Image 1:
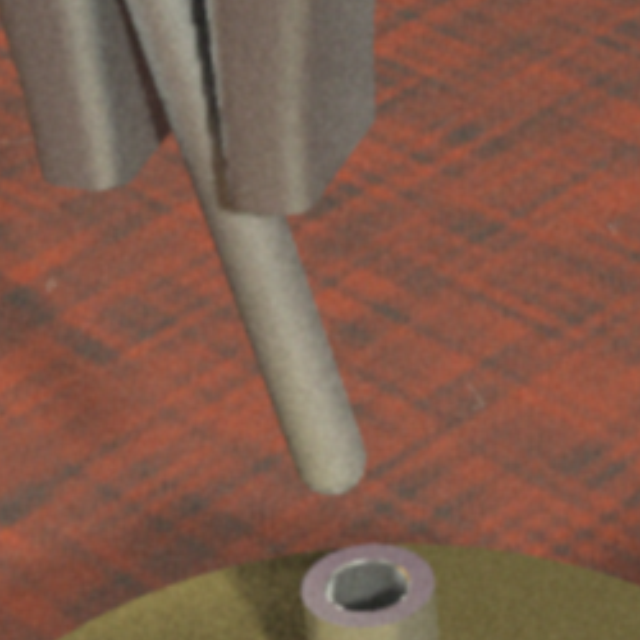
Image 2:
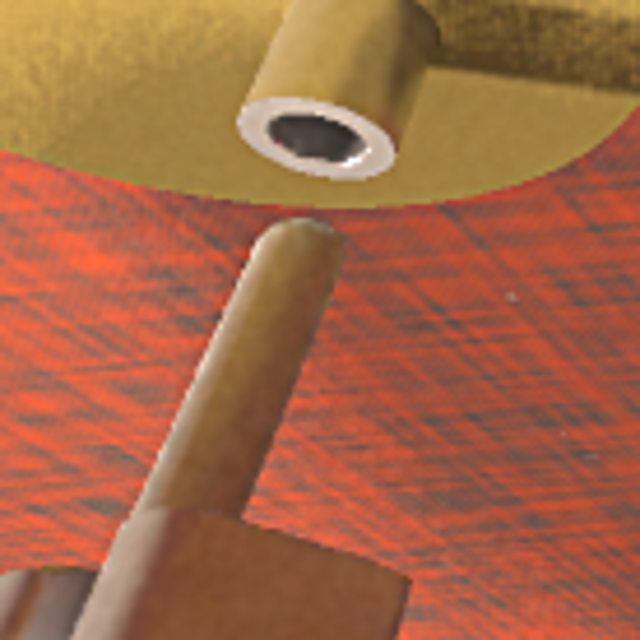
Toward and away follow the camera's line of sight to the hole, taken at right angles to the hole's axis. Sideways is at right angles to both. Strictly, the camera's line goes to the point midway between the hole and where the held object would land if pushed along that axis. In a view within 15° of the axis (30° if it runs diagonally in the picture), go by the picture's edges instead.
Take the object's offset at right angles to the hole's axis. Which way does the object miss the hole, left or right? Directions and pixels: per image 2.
right
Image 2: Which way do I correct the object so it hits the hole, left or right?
left
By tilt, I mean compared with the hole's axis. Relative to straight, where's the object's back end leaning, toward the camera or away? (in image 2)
It's leaning toward the camera.
